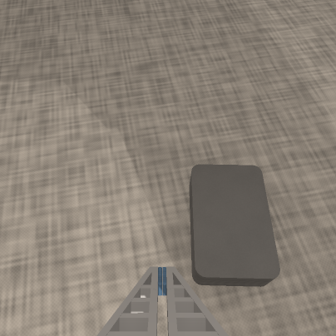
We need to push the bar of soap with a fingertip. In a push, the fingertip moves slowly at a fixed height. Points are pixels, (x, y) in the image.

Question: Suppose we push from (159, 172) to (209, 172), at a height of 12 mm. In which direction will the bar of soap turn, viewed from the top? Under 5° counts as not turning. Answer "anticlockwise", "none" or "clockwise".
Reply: clockwise
